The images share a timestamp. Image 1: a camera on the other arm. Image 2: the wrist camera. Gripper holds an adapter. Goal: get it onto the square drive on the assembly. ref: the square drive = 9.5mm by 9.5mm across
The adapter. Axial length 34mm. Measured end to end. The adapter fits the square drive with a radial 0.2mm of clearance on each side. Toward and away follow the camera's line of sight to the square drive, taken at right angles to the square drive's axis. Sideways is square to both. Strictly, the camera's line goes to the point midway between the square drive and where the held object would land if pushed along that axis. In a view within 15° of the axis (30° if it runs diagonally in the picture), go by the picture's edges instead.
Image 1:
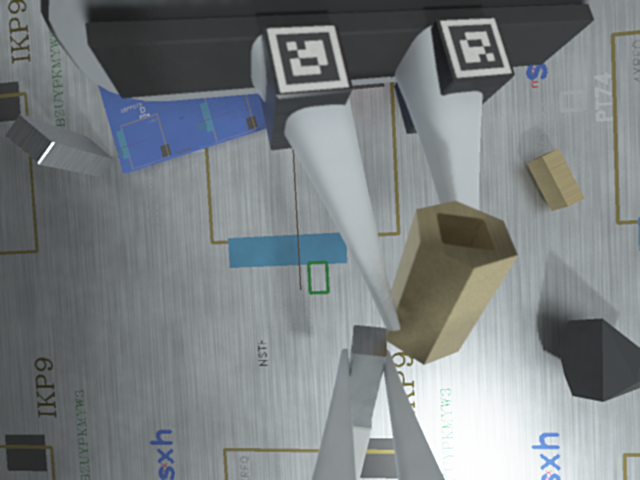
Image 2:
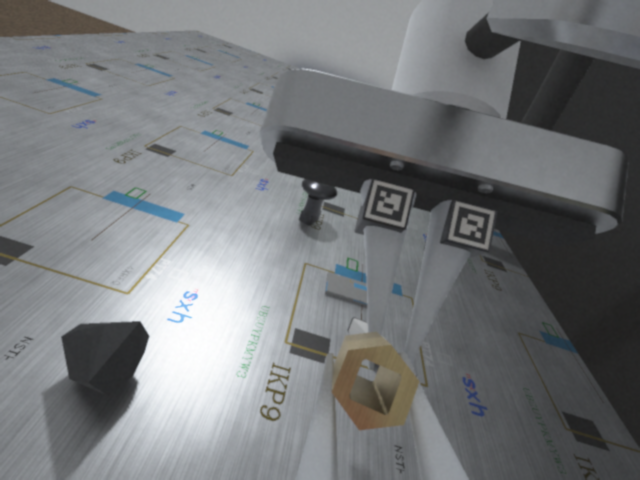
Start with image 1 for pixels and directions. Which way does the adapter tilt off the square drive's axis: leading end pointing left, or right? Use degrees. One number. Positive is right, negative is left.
-4
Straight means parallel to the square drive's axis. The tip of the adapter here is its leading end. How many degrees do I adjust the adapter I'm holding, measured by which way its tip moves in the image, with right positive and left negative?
4°
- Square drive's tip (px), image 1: (369, 340)
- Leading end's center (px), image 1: (420, 329)
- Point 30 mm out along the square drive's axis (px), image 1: (382, 263)
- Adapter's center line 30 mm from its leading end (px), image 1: (457, 245)
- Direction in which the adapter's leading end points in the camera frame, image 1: [-0.07, 0.74, 0.67]
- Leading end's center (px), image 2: (364, 361)
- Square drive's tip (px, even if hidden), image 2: (394, 371)
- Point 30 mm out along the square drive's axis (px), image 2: (418, 398)
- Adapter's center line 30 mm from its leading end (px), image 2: (373, 382)
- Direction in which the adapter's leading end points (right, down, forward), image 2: [0.05, 0.16, 0.99]
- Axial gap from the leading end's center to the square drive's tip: 8 mm
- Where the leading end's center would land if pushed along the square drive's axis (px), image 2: (362, 356)
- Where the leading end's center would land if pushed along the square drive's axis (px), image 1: (414, 346)
